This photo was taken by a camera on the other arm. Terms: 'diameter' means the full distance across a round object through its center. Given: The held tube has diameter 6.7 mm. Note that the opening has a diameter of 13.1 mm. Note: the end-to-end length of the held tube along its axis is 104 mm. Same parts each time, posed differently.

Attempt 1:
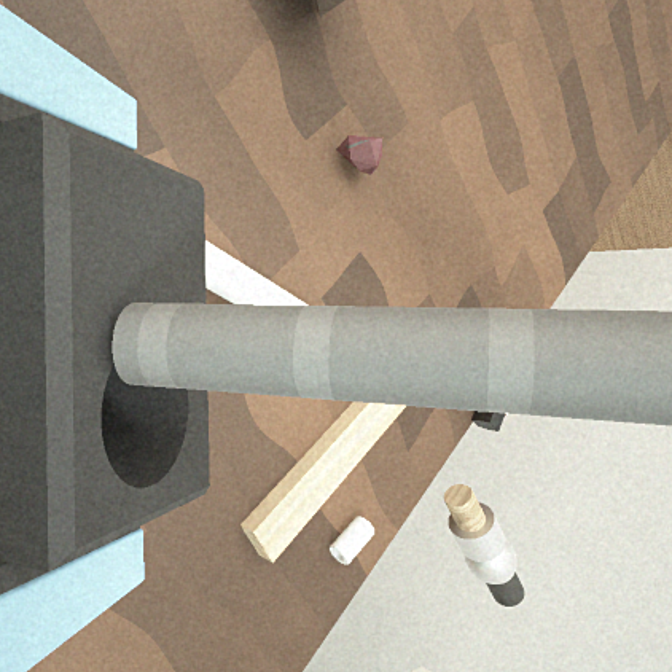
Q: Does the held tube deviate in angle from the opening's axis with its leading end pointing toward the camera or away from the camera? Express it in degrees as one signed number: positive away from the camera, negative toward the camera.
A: -6
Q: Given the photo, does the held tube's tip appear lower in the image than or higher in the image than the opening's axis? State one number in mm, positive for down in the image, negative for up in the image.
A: -6
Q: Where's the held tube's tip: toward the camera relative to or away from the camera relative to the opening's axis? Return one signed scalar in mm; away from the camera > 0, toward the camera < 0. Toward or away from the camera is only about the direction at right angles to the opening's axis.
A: -4
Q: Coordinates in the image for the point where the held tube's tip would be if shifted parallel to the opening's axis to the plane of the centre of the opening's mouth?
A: [125, 343]

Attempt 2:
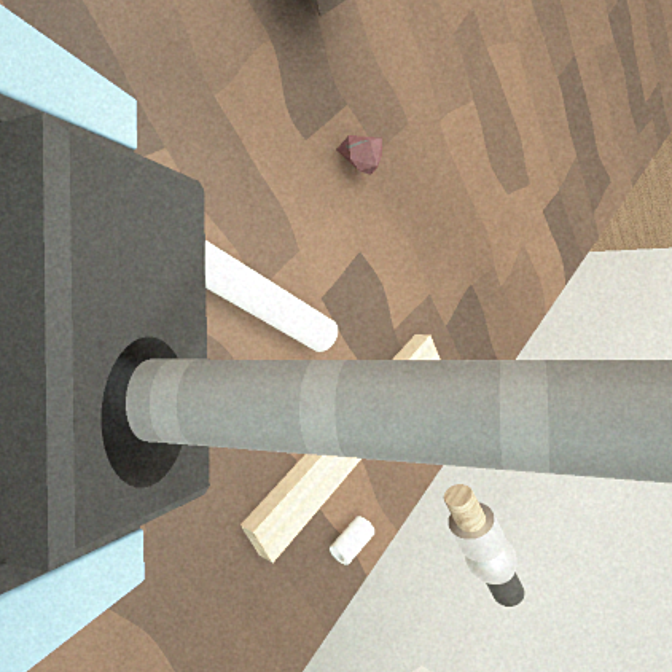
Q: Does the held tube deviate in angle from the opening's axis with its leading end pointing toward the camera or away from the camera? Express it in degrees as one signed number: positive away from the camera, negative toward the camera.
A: 0
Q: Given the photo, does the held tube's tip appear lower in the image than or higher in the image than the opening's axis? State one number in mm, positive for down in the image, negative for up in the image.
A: -1
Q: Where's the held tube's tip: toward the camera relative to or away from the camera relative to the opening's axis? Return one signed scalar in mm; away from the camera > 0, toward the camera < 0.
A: -2
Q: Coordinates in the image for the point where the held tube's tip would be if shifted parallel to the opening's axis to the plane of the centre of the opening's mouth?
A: [133, 399]

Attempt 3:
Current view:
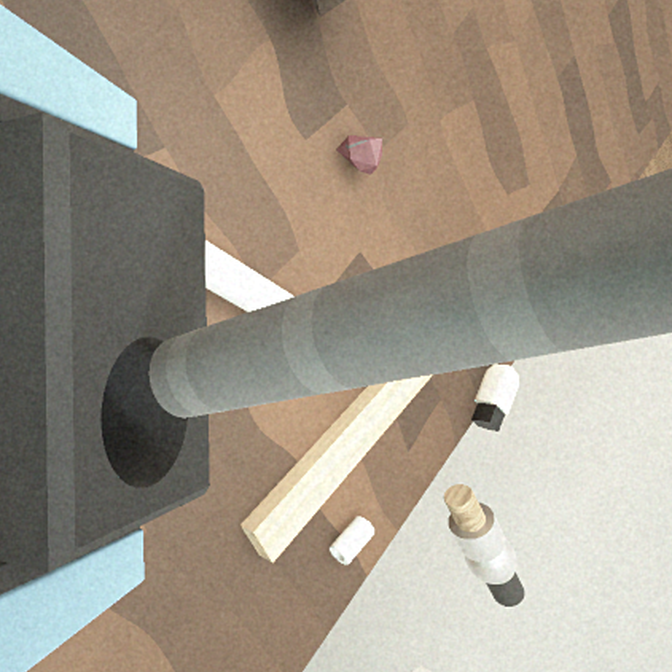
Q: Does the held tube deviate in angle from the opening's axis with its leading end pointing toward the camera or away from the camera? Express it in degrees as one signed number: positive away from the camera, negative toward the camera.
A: +20
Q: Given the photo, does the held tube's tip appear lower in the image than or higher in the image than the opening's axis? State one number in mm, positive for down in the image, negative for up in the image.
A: -3
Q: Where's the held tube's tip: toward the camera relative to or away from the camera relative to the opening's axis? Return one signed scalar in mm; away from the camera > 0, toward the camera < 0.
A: -1
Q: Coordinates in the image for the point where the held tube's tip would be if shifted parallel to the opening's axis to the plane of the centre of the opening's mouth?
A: [142, 376]

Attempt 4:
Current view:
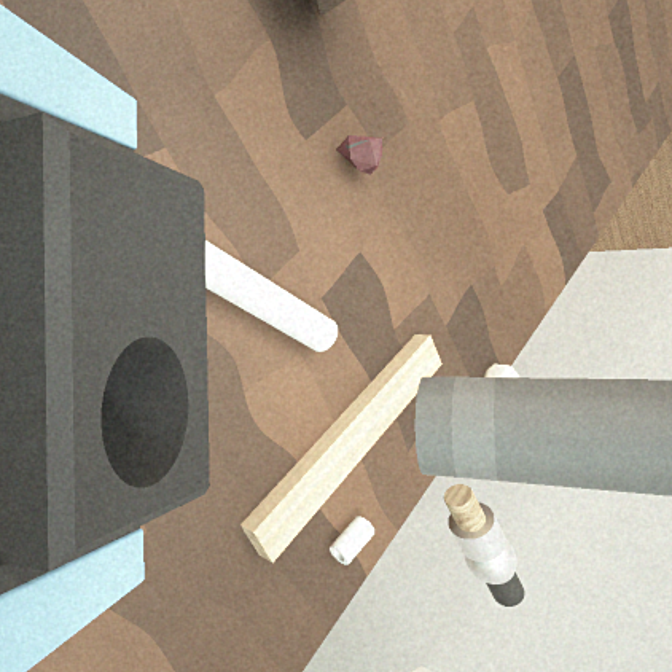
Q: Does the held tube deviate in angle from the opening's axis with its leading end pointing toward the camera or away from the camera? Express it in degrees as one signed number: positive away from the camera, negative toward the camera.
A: 0
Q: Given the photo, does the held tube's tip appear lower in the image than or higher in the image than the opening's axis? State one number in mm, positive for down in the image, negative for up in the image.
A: 0
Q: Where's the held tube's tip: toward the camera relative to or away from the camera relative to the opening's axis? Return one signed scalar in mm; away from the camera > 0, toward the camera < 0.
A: 0
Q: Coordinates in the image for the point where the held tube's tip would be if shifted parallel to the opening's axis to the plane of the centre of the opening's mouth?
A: [149, 411]

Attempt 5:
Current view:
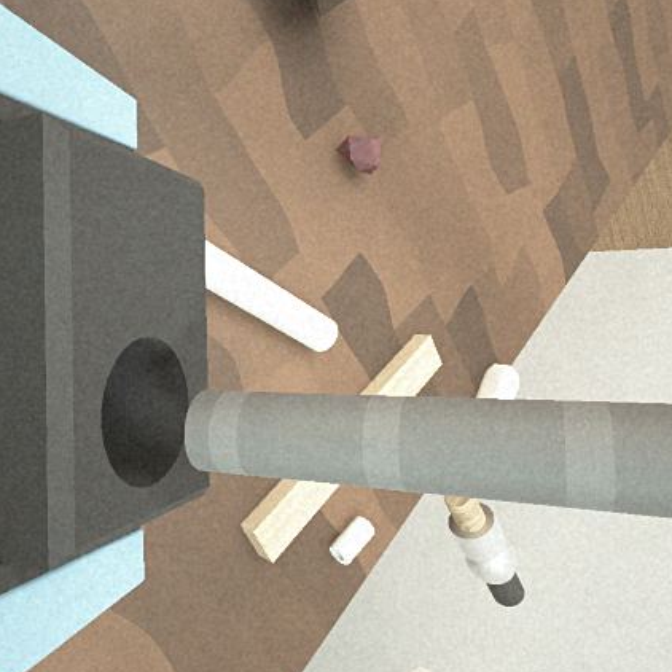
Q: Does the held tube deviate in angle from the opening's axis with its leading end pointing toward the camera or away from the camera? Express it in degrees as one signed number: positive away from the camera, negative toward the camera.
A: 0
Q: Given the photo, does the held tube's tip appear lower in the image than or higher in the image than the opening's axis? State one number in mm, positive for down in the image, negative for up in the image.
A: +1
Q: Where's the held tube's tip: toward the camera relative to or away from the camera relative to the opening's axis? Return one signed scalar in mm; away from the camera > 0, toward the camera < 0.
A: +1
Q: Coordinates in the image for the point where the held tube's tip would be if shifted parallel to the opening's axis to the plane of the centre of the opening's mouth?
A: [155, 426]

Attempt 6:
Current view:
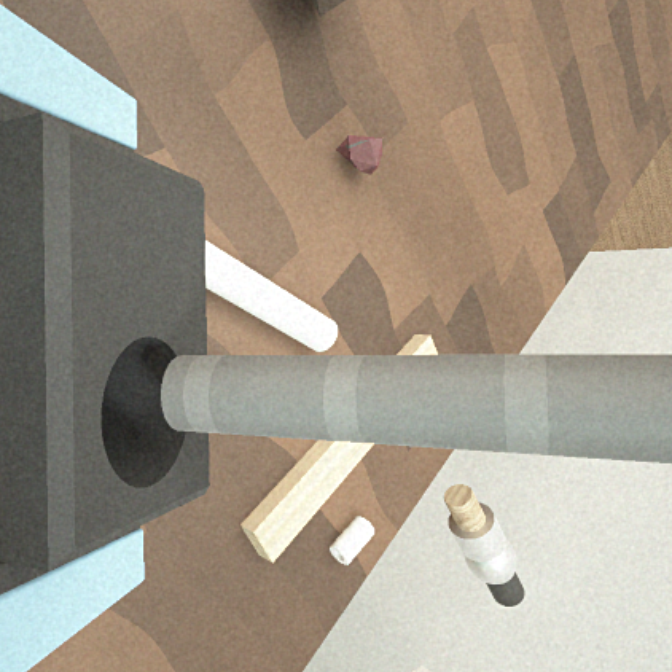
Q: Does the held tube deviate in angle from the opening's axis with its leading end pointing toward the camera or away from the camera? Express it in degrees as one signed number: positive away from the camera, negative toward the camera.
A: 0
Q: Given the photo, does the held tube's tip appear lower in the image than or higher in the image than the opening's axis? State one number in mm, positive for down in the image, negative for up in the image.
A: -2
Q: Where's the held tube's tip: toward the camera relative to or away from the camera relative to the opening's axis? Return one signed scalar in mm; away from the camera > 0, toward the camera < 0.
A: +2
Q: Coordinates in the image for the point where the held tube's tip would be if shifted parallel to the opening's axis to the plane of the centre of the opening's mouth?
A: [165, 392]

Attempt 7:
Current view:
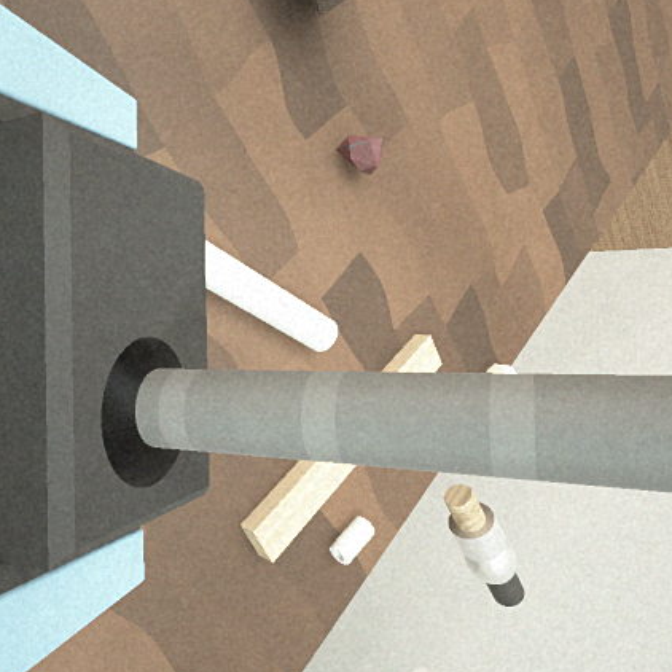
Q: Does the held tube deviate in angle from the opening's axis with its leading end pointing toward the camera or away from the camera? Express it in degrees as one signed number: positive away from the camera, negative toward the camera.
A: 0
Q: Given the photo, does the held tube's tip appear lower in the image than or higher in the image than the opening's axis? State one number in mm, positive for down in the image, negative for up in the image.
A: 0
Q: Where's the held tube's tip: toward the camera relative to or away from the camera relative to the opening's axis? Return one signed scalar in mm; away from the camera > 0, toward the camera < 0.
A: 0
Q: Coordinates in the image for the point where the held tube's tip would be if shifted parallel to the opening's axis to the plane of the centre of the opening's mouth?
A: [148, 407]

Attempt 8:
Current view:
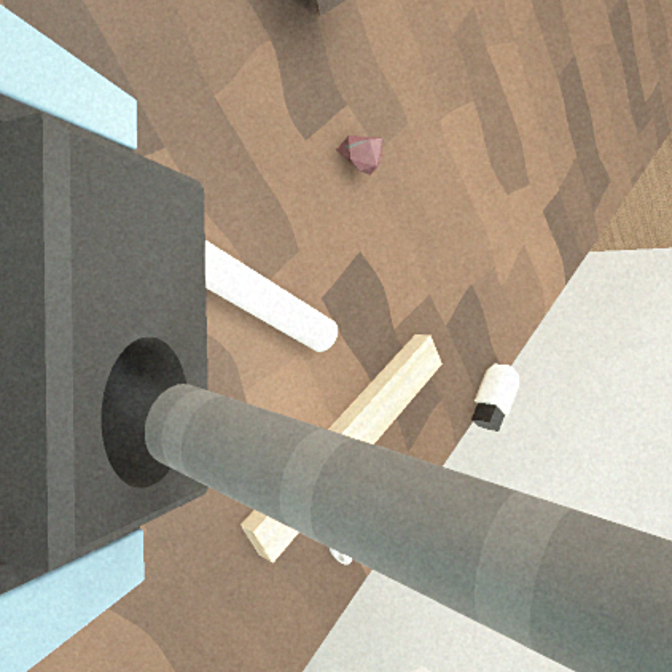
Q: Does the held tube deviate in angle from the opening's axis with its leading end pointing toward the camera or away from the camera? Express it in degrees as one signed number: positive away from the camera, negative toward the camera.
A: +18
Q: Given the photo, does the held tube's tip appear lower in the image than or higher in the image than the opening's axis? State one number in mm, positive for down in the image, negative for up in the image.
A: +1
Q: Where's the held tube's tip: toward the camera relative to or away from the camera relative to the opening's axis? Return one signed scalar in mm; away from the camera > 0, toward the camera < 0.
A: -1
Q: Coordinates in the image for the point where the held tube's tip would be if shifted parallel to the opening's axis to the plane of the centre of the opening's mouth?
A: [139, 421]
